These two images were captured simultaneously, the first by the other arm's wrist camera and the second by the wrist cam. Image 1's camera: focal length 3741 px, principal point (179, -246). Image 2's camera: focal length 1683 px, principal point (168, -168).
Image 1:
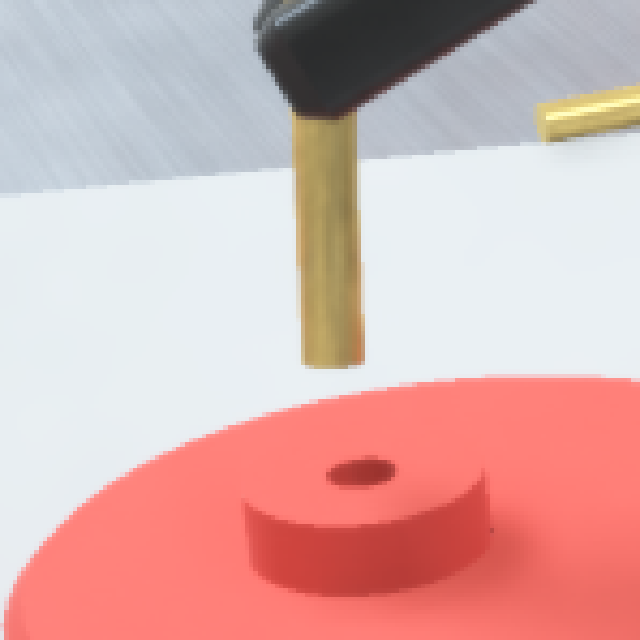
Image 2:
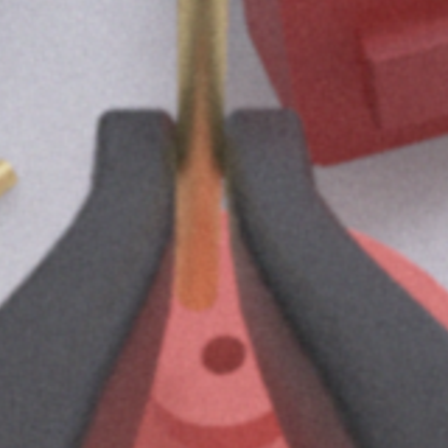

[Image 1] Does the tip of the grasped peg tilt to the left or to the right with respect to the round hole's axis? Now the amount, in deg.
4 degrees left
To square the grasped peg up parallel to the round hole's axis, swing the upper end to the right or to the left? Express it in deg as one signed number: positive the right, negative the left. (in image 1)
-4
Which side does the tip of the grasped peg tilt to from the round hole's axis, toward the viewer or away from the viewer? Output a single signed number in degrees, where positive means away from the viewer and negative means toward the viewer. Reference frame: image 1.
-9
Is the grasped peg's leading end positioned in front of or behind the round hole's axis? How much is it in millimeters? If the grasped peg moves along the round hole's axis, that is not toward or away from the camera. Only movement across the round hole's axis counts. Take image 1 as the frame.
1 mm in front
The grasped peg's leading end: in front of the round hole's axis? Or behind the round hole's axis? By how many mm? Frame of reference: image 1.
1 mm in front
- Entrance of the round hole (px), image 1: (362, 473)
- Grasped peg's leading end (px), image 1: (333, 362)
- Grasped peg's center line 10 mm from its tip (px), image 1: (327, 211)
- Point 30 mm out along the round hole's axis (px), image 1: (311, 41)
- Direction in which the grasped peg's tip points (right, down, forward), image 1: [0.04, 1.00, 0.06]
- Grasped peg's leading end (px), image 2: (197, 293)
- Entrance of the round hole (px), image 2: (223, 354)
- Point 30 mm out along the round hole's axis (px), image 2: (178, 146)
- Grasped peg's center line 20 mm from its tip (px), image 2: (199, 162)
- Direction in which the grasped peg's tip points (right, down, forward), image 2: [0.00, 0.77, 0.64]
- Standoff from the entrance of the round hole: 9 mm
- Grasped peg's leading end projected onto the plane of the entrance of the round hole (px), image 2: (209, 347)
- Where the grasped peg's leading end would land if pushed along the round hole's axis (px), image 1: (348, 483)
